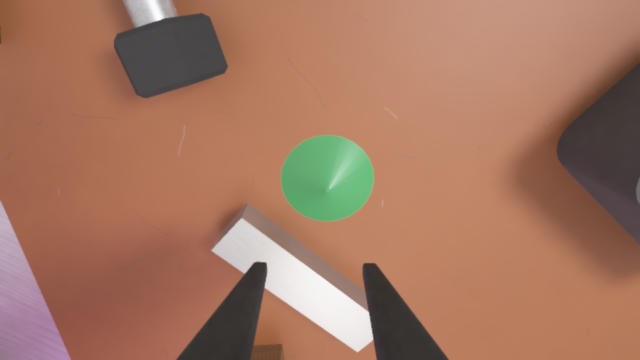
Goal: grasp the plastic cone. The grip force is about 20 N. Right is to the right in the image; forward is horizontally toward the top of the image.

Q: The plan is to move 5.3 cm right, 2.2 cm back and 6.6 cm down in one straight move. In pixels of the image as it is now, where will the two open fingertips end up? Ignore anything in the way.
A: [358, 236] and [426, 236]

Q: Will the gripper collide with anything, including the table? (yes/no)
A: no
